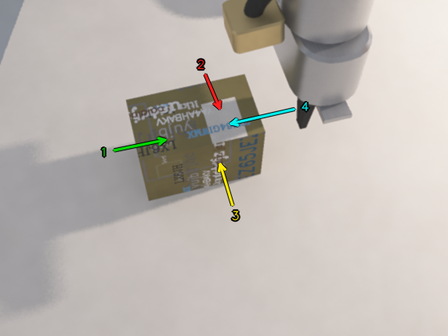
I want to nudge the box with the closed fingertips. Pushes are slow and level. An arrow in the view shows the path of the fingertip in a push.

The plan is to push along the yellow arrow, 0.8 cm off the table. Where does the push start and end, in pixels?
From (232, 204) to (220, 164)

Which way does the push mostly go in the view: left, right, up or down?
up

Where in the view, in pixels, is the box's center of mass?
(196, 138)

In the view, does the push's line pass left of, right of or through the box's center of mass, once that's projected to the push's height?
Right of it

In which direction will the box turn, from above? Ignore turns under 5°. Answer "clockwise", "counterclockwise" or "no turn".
counterclockwise
